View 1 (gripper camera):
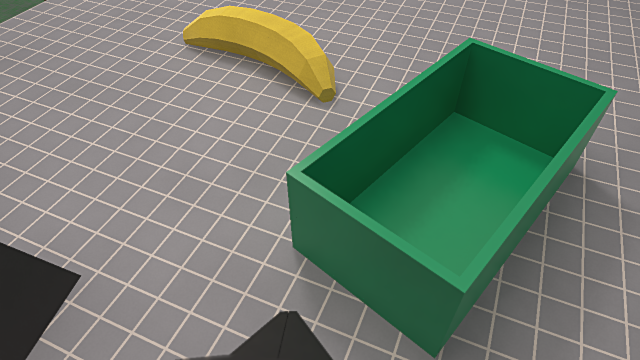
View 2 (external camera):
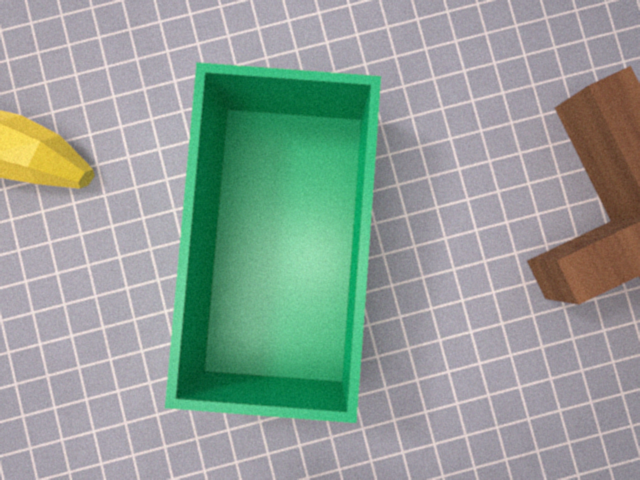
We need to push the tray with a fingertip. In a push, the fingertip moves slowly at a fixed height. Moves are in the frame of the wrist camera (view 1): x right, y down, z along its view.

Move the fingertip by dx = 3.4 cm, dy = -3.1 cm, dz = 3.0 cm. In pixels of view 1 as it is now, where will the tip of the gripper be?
[383, 217]

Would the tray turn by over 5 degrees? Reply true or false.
false
